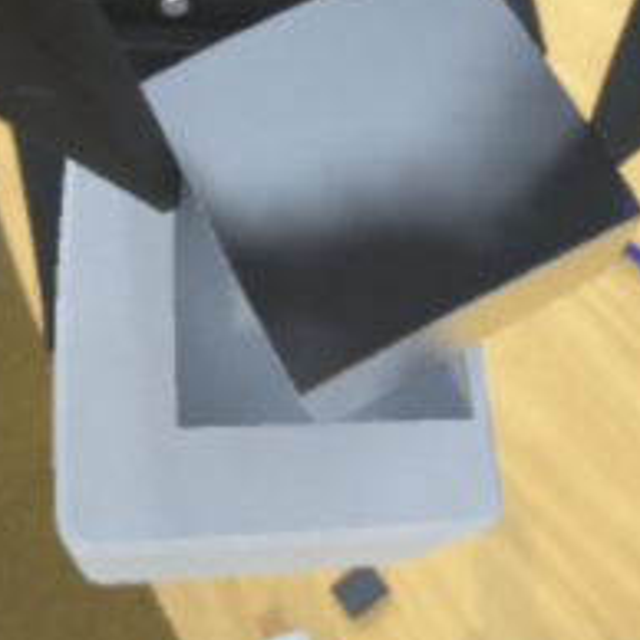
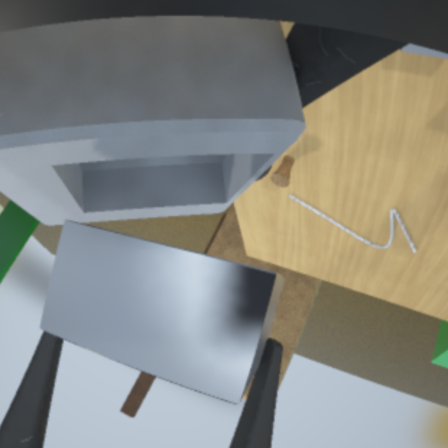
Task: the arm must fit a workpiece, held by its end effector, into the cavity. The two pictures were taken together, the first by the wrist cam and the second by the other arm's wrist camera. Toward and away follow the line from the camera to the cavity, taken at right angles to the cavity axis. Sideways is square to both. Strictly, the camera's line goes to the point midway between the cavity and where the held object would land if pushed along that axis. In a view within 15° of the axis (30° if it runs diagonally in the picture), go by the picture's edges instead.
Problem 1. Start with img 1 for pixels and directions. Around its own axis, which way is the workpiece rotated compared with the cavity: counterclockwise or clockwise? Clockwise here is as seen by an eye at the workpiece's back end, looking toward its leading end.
counterclockwise
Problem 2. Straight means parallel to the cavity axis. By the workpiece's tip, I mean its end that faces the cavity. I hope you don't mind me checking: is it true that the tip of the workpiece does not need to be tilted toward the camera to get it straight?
No
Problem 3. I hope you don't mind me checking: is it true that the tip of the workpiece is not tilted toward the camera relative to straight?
Yes
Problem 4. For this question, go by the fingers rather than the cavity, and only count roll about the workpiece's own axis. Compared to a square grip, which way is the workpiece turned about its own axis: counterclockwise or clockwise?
counterclockwise
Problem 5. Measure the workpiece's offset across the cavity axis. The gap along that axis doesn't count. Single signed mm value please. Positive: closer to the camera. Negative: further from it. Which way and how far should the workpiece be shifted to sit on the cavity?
6
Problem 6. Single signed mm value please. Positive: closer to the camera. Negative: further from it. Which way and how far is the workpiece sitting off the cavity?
-6
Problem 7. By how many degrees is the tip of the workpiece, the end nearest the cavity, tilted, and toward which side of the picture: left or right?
13° to the right
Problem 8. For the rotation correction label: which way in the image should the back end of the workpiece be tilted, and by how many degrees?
Right, 13°
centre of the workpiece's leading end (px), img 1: (389, 214)
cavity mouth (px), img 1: (320, 282)
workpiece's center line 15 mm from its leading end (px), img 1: (385, 171)
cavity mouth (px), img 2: (159, 187)
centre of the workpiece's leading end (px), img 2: (191, 252)
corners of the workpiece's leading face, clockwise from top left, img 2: (65, 218), (277, 272), (284, 278), (145, 242)
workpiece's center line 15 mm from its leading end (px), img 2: (176, 313)
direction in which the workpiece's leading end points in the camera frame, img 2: [0.25, -0.97, 0.01]
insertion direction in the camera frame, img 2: [-0.08, -0.99, 0.10]
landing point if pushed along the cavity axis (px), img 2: (185, 183)
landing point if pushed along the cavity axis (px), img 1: (357, 267)
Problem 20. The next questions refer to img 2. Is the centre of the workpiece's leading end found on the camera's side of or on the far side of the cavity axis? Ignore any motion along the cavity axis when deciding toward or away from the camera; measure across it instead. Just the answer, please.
camera's side
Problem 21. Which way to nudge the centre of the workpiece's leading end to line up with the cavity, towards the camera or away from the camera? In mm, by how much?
2 mm away
